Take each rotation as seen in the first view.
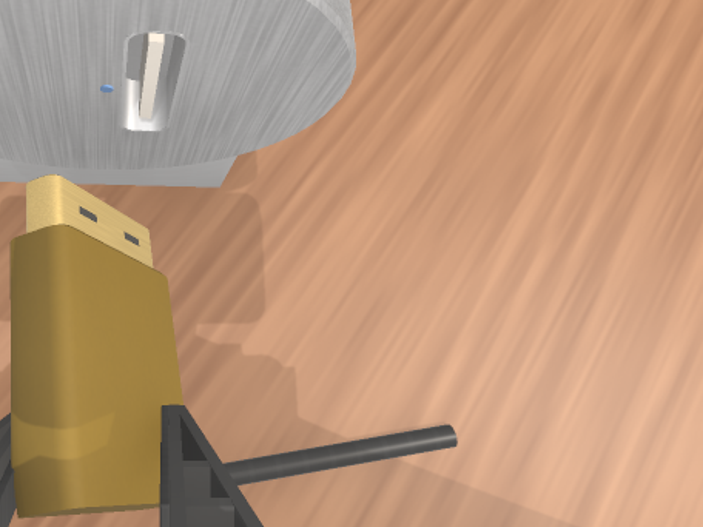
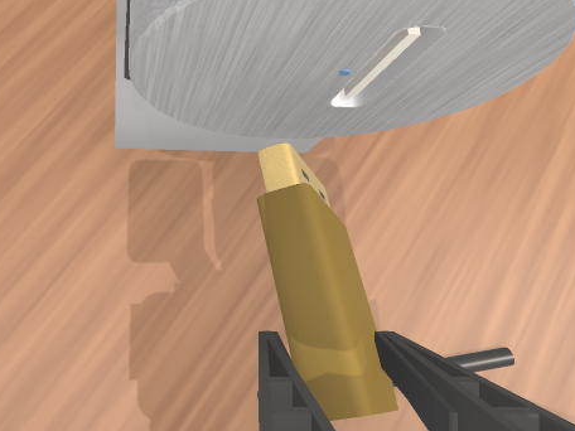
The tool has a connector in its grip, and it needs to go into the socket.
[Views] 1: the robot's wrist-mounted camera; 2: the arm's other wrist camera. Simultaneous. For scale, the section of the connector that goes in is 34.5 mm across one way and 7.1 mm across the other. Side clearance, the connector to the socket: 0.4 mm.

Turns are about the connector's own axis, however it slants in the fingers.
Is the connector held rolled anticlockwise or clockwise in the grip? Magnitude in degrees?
27° anticlockwise

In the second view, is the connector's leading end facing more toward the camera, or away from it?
Away
